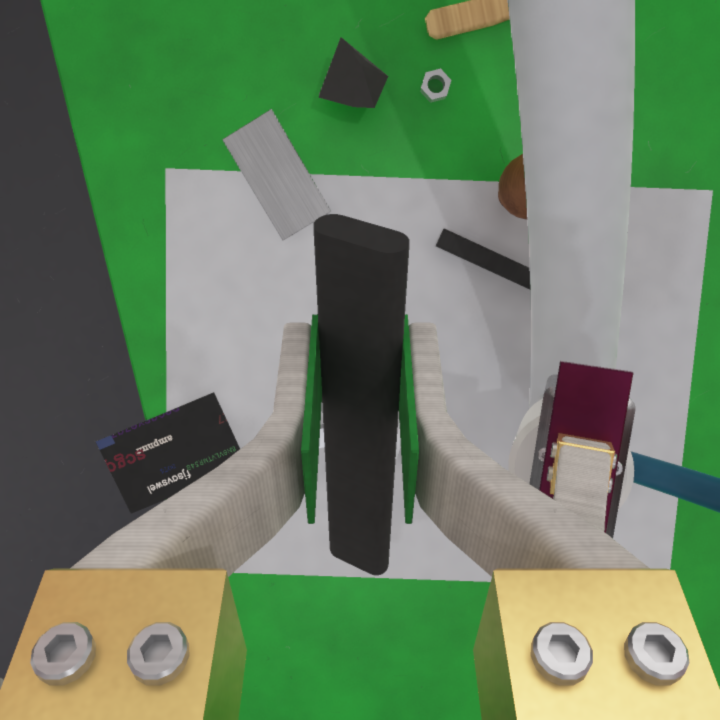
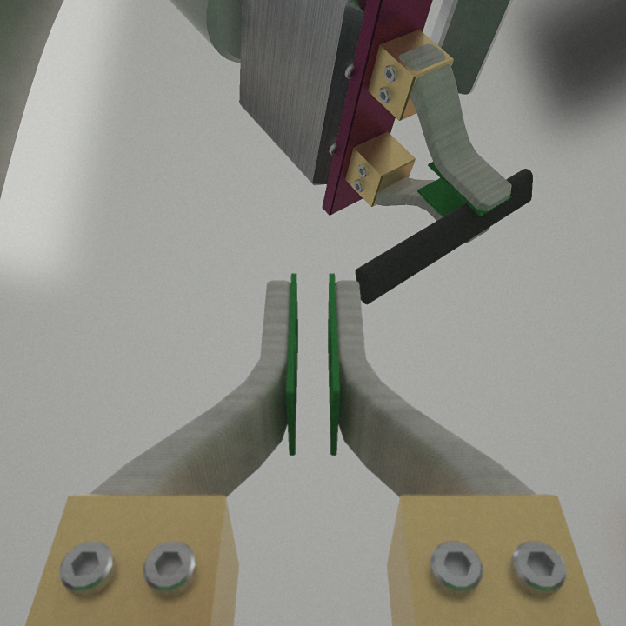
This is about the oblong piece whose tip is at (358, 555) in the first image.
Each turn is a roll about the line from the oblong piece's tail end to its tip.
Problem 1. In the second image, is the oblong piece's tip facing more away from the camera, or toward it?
Toward
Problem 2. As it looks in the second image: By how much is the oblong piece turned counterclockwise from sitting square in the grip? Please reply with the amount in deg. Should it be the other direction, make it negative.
28
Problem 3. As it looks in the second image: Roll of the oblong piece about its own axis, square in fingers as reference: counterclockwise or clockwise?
Counterclockwise
